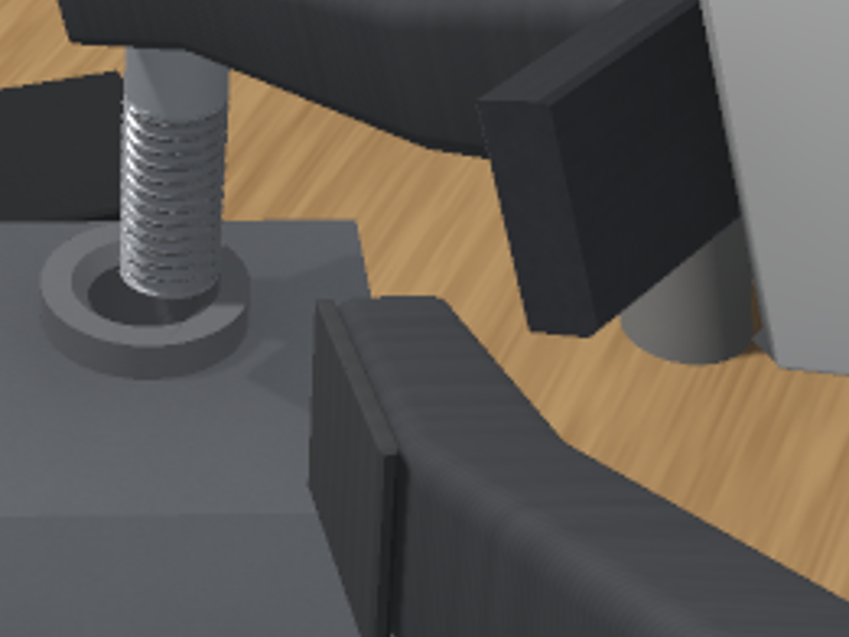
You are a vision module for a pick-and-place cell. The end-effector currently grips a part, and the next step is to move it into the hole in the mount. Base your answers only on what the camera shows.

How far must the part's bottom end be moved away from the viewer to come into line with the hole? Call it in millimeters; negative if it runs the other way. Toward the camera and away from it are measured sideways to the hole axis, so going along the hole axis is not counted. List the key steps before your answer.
Bottom at (169, 272), hole at (145, 281)
Gap along the axis ≈ 0.1 mm
Pushed straight in, it lands at (169, 273)
Its miss has a component of 9.4 px away from the viewer
Scale that way ≈ 5.06 px/mm
Offset = 9.4 / 5.06 = 1.9 mm
Answer: -1.9
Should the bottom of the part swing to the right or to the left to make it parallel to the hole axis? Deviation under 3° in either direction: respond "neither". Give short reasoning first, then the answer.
Bottom at (169, 272)
20 mm back along its center line: (175, 127)
If it were straight, that would be at (175, 127)
The difference has a component of 0.0 px to the right
At about 8.95 px/mm, that's 0.0 / 8.95 = 0.0 mm
Its top leans asin(0.0 / 20) = 0° that way
Answer: neither
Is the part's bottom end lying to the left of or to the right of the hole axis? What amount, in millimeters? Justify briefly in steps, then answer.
Bottom at (169, 272), hole at (145, 281)
Gap along the axis ≈ 0.1 mm
Pushed straight in, it lands at (169, 273)
Its miss has a component of 23.5 px to the right
Scale that way ≈ 8.59 px/mm
Offset = 23.5 / 8.59 = 2.7 mm
Answer: Right, 2.7 mm
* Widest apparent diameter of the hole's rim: 115 px
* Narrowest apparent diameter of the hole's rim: 67 px
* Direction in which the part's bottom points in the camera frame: [0.00, 0.79, 0.61]
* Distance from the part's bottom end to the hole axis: 3.3 mm
